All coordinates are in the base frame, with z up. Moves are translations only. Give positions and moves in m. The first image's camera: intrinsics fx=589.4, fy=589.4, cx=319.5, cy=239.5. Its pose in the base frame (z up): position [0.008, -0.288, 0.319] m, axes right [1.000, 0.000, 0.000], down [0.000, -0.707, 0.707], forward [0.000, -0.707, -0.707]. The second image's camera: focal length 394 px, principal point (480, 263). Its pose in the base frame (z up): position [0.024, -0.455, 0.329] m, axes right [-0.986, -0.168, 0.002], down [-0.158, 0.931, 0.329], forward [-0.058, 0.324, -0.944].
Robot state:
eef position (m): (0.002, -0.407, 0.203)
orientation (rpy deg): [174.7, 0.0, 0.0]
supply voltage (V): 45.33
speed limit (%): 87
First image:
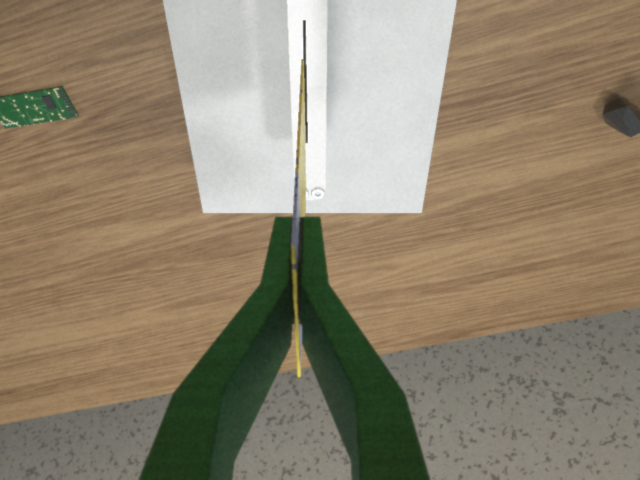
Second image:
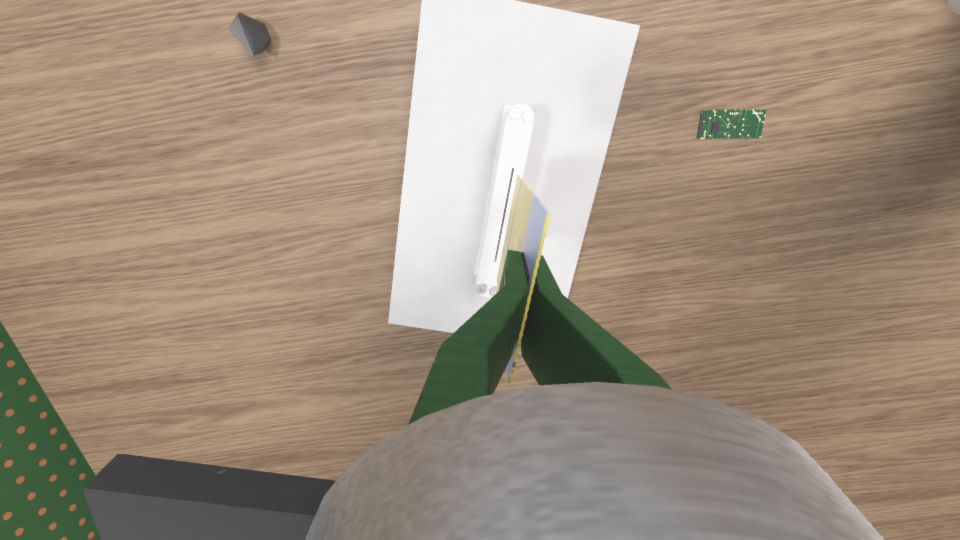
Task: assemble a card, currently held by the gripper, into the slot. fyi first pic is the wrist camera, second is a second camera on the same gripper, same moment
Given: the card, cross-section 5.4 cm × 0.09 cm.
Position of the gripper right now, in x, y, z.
(0.002, -0.407, 0.203)
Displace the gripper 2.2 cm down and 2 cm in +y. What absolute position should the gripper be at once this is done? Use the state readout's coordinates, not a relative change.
(0.002, -0.387, 0.181)
